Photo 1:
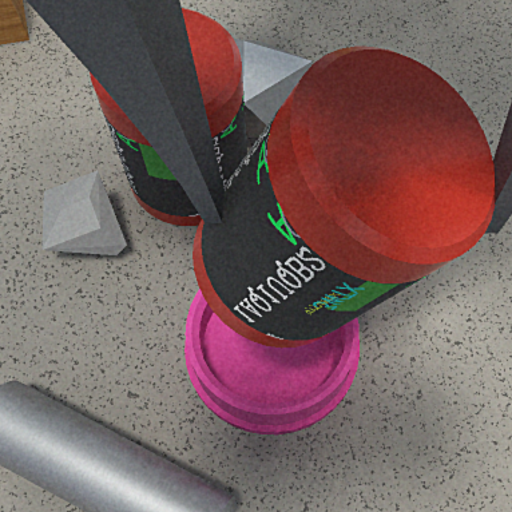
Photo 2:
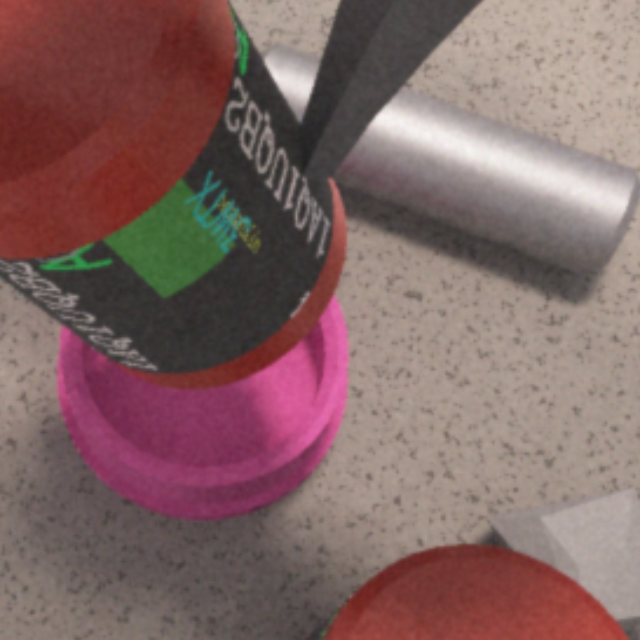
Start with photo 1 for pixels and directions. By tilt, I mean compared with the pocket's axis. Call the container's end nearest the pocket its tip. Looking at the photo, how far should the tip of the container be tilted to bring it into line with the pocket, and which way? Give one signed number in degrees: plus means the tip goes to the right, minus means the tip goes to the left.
22°

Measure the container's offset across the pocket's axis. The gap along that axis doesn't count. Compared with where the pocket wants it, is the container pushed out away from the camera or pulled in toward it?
Pushed out

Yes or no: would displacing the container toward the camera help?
Yes

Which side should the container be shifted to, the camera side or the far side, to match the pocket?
The camera side, 1 mm.

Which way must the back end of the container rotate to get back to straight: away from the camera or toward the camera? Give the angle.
Away from the camera, 3°
